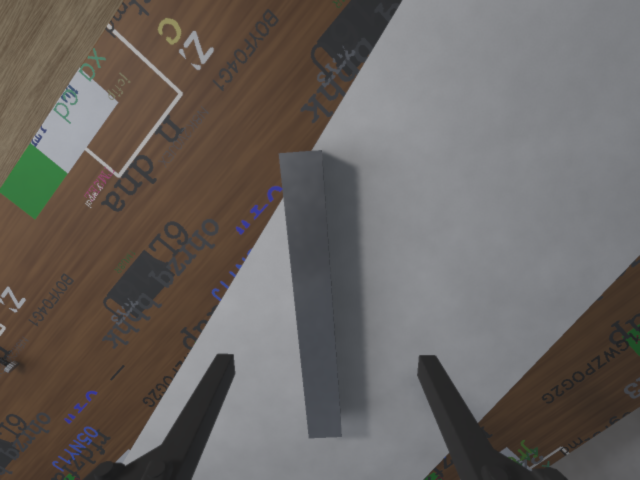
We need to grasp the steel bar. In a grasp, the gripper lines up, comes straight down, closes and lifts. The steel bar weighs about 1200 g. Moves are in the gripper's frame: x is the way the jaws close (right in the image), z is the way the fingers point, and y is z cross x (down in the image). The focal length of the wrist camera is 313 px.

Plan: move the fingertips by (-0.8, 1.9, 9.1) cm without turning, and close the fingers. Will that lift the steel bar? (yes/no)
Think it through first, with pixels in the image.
Open fingertips: (259, 309) and (371, 309)
Their height above the table: 1.7 cm
Way in: clear.
The fingers overlap it by 0.8 cm from their tips.
Width at the pads: 2.8 cm
Once gripped, the pads press on it head-on.
Weight: about 1200 g
Center of mass: (314, 305), 0.1 cm horizontally from the middle of where it's gripped
The pads can hold that.
Answer: yes
